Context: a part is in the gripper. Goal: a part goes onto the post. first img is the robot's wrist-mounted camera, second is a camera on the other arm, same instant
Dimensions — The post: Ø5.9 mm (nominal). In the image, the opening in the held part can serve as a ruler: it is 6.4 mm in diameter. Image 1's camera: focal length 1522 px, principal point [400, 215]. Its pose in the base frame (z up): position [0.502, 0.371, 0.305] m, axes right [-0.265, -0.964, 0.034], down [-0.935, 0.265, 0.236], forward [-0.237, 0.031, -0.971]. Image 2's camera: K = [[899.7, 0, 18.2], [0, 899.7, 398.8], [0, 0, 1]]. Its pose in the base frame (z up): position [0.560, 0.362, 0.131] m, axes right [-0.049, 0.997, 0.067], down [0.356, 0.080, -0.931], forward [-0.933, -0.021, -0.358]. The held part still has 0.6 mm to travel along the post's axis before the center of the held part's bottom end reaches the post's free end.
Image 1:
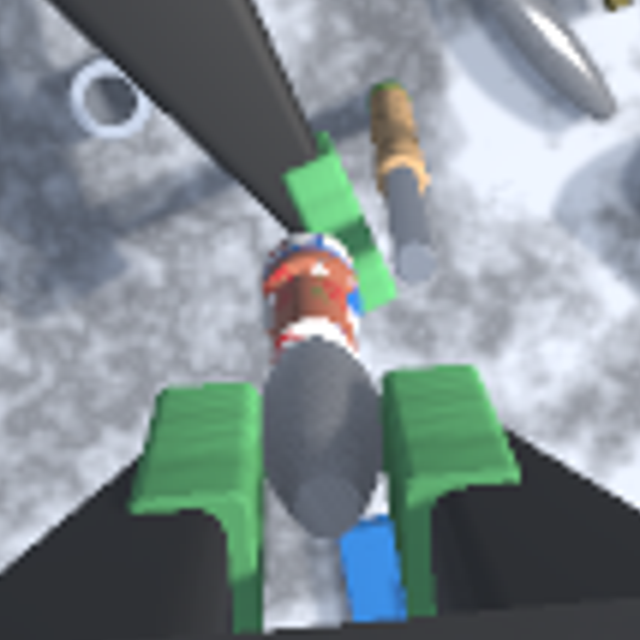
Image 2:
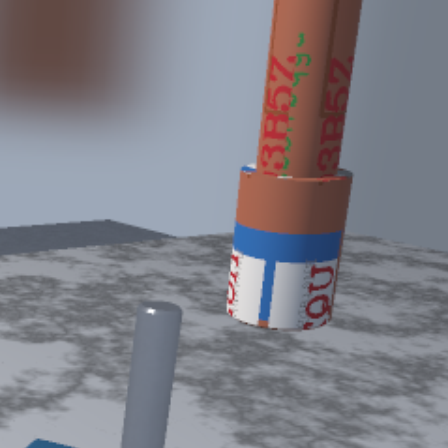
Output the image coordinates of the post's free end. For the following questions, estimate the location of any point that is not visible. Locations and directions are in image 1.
[414, 264]
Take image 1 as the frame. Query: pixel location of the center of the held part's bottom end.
[308, 277]
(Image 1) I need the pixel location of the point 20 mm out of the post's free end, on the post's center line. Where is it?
[421, 307]
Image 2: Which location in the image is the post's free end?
[160, 305]
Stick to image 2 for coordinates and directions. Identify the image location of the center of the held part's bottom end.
[278, 314]
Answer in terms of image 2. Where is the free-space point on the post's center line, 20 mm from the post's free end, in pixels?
[180, 147]
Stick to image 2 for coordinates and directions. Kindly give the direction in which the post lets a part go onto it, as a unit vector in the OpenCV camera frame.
[-0.07, 0.93, 0.36]
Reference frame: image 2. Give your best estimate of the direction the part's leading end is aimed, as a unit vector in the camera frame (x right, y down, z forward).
[0.00, 0.92, 0.40]
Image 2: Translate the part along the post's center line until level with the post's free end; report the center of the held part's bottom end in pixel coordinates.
[277, 319]
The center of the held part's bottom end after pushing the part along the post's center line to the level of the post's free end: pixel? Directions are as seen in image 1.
[308, 276]
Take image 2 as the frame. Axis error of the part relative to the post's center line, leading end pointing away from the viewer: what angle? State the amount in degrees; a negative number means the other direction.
3
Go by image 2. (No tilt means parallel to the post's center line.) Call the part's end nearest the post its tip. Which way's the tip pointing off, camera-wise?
Away from the camera.
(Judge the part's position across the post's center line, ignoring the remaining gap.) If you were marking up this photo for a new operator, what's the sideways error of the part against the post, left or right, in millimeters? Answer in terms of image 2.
Right, 14.9 mm
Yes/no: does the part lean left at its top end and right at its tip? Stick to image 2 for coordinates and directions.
yes
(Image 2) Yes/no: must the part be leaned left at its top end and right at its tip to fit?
no
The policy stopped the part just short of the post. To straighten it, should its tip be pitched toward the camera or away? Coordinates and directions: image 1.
Its tip should be pitched toward the camera.
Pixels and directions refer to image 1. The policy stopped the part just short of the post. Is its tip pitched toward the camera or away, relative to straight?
Its tip is pitched away from the camera.
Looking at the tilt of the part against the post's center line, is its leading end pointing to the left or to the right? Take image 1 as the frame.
left
